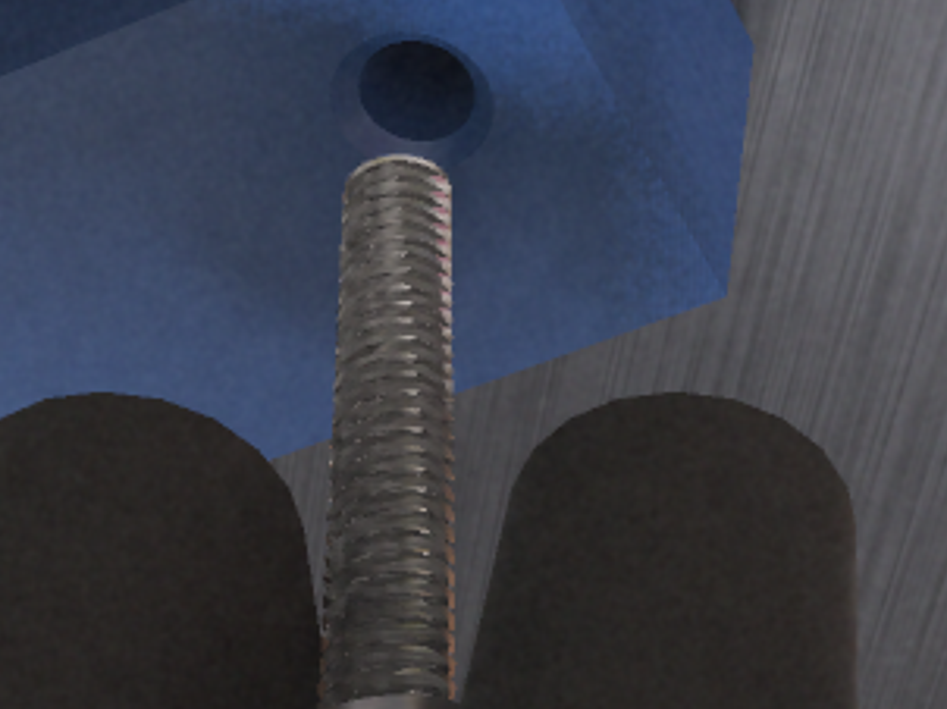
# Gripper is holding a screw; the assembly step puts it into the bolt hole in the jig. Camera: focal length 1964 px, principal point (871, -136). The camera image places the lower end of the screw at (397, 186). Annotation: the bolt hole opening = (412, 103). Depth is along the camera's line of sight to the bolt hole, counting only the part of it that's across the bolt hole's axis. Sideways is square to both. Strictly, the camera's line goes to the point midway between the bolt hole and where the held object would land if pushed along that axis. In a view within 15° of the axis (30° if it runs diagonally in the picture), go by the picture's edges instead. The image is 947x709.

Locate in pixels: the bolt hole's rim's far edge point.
(393, 149)
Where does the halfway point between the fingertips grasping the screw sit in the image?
(426, 607)
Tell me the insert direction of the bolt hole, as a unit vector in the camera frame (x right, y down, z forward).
[0.00, -0.41, 0.91]
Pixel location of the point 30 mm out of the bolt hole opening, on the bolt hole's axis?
(217, 582)
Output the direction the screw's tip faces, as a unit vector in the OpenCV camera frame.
[-0.17, -0.63, 0.75]
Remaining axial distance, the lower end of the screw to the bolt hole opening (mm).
2.3 mm
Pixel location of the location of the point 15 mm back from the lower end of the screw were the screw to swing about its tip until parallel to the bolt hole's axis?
(314, 400)
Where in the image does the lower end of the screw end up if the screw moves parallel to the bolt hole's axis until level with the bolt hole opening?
(408, 159)
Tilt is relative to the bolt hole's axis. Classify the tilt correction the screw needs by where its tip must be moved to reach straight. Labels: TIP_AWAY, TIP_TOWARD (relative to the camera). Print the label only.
TIP_AWAY
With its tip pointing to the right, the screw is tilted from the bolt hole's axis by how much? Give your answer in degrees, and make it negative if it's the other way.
-15
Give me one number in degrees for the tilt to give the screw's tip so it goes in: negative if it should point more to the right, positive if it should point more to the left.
-15°
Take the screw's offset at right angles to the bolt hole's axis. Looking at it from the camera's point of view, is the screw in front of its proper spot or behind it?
behind
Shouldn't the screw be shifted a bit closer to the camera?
Yes
